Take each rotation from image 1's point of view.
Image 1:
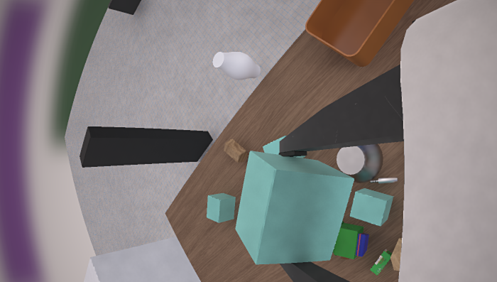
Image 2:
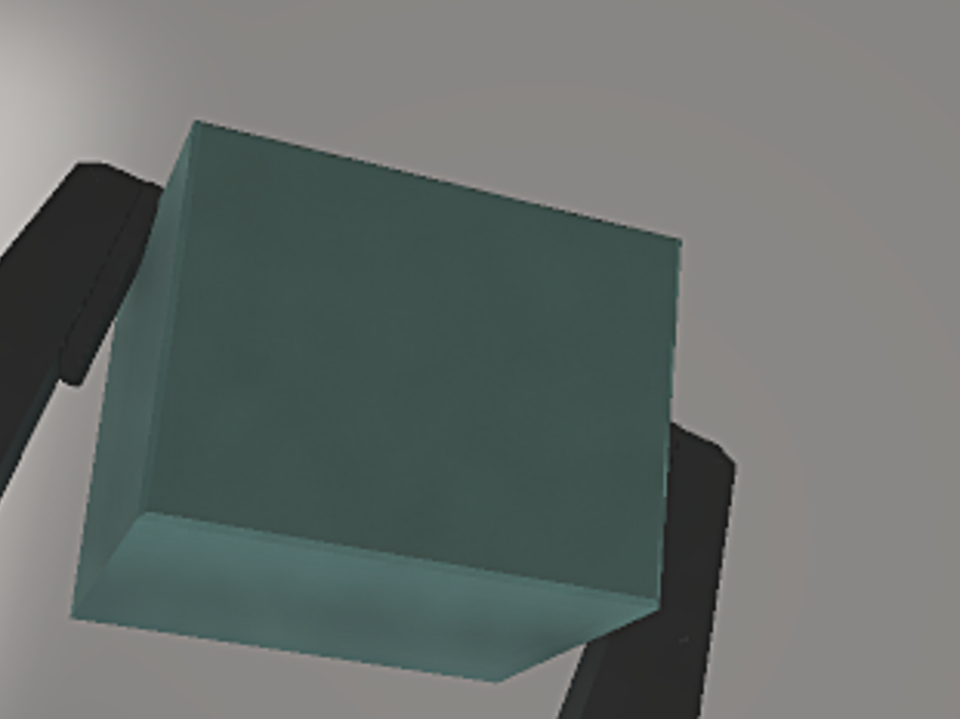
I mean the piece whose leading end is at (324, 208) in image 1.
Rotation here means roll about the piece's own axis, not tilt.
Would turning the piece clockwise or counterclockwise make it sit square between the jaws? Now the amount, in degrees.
counterclockwise, 16°
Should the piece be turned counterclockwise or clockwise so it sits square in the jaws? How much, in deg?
counterclockwise, 16°
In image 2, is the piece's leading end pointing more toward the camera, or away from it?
toward
